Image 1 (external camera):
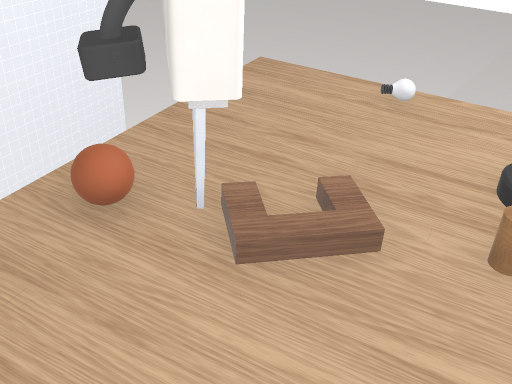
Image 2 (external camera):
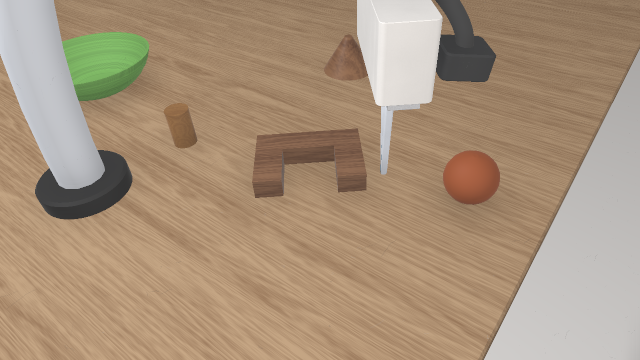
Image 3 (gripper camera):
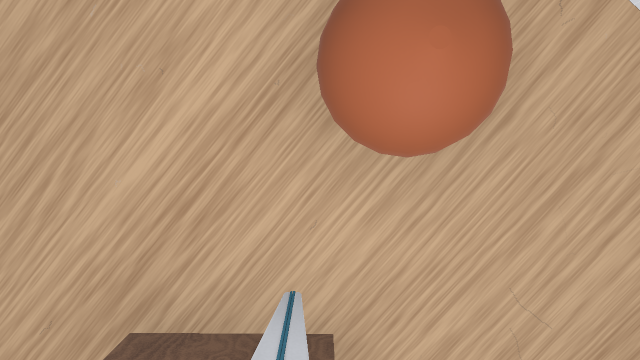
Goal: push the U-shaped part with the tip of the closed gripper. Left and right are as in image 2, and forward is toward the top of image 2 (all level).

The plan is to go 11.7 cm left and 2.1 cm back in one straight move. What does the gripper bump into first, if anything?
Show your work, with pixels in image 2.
Path of the gripper's tip: [383, 172] to [267, 191]
Height above the table: 0.9 cm to 0.9 cm
After 1.6 cm, a finger hits the U-shaped part at [364, 164].
Answer: The U-shaped part
